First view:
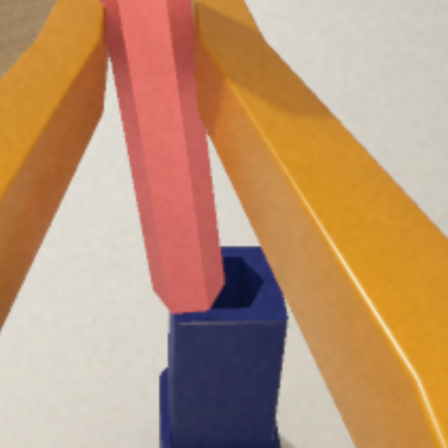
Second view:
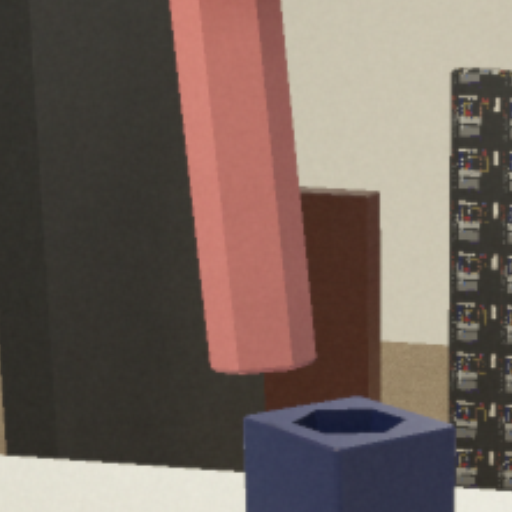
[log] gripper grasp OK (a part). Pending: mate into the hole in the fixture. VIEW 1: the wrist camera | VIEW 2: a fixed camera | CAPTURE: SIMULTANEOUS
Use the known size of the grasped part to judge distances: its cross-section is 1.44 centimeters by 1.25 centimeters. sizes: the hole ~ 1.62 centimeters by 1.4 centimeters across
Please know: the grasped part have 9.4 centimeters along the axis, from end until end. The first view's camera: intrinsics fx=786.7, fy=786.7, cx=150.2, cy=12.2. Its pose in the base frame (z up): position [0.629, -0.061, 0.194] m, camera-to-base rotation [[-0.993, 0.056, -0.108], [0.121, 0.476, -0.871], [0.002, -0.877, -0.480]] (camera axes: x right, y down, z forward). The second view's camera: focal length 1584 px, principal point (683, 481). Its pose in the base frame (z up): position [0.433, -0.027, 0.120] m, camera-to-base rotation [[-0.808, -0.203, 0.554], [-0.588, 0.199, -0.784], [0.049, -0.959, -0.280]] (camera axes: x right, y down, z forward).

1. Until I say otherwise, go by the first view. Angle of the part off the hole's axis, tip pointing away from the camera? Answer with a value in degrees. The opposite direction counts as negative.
1
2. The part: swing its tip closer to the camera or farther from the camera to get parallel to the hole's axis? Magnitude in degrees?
closer, 1°
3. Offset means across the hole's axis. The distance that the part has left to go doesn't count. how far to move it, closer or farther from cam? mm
farther, 9.1 mm
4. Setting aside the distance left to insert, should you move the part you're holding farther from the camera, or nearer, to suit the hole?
Farther
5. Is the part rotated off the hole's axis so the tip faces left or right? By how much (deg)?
right, 7°
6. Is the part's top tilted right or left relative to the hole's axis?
left
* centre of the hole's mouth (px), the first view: (226, 282)
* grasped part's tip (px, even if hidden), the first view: (188, 288)
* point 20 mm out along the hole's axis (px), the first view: (231, 211)
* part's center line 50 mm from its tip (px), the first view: (157, 82)
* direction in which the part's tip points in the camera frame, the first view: [0.13, 0.87, 0.48]
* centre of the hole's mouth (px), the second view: (349, 420)
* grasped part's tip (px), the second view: (264, 368)
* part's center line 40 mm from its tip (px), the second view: (233, 74)
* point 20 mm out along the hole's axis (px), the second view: (348, 280)
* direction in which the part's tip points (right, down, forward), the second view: [0.05, 0.98, 0.20]
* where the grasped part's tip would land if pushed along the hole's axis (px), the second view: (265, 417)
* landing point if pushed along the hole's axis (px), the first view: (188, 313)
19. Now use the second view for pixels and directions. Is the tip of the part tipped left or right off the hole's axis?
right
